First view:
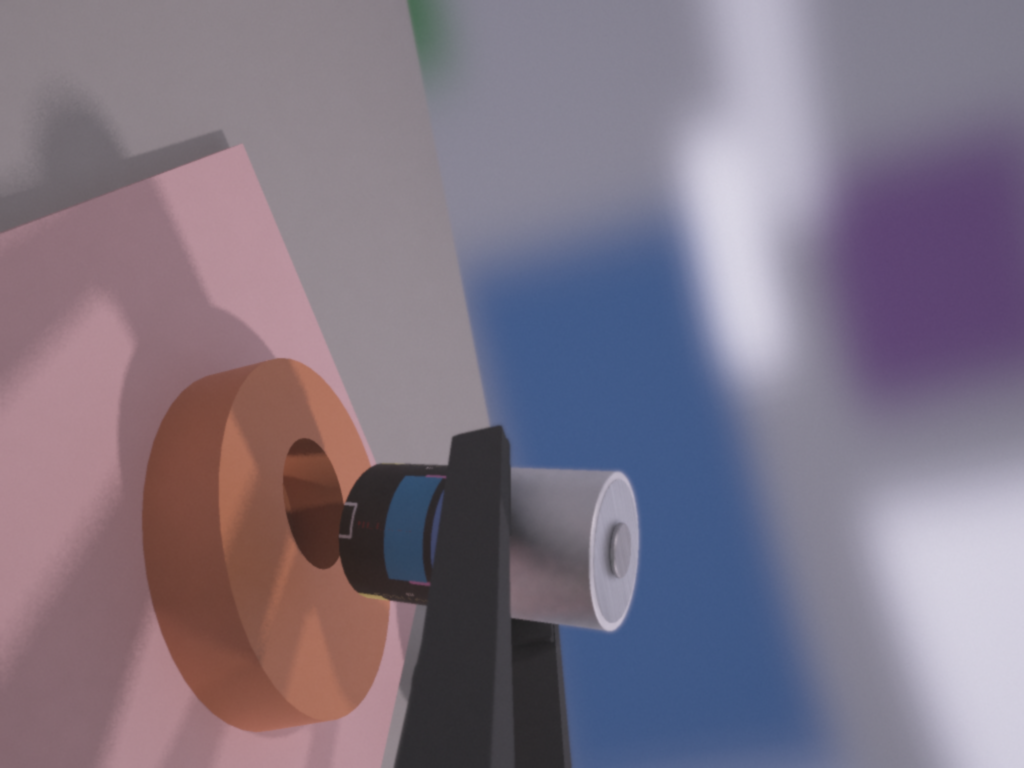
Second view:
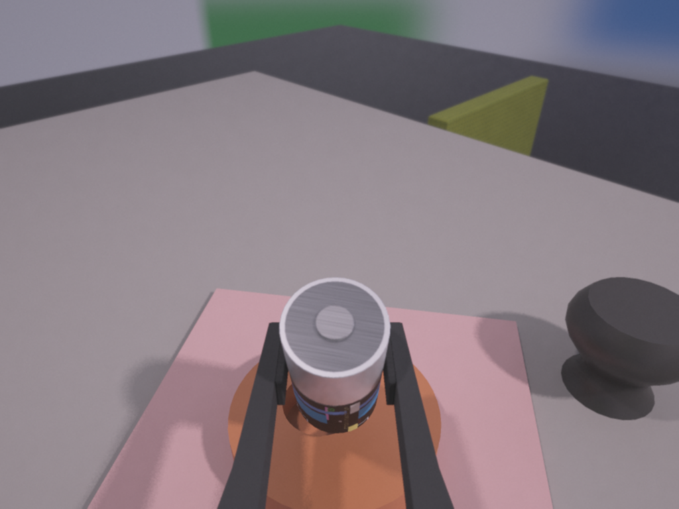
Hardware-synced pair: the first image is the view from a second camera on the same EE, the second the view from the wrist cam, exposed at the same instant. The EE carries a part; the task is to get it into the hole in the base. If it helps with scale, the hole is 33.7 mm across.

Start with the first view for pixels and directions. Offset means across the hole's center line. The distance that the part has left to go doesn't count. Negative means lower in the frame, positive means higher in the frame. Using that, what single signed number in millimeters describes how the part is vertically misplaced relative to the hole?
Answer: -9.9 mm
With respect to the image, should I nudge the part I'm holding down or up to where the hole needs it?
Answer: up
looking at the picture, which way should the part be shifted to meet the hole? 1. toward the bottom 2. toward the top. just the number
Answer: 2
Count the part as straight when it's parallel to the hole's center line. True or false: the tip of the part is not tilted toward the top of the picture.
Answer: False
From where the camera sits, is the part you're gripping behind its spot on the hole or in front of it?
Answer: In front
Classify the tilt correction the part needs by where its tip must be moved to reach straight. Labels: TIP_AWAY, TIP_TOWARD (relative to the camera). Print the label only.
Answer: TIP_TOWARD
